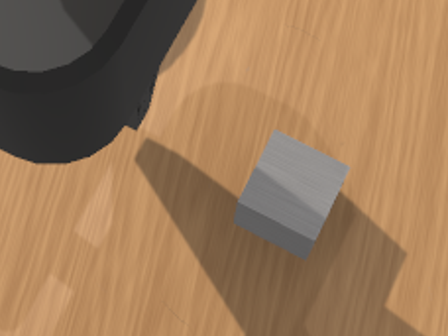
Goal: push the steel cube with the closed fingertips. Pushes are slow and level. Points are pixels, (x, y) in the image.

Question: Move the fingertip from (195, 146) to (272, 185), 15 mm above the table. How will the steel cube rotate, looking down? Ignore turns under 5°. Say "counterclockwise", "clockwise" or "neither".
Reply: neither
